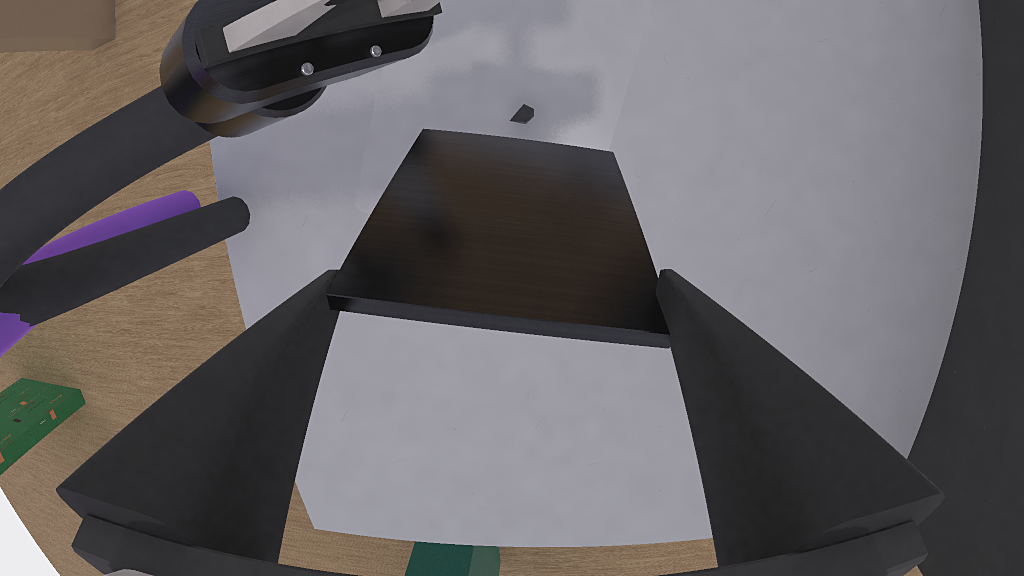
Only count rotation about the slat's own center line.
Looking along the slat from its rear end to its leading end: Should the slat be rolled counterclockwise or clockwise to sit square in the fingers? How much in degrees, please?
counterclockwise, 6°
